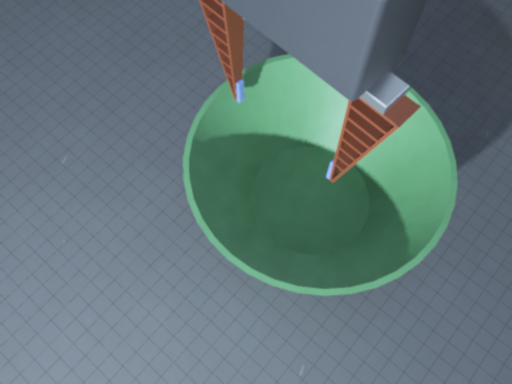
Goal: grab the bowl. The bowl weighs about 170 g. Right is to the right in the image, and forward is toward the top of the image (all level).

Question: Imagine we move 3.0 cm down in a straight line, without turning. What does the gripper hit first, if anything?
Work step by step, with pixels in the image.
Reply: Path of the gripper's tip: (283, 136) to (281, 159)
Height above the table: 5.8 cm to 2.9 cm
After 1.3 cm, a finger hits the bowl at (239, 106).
Answer: The bowl
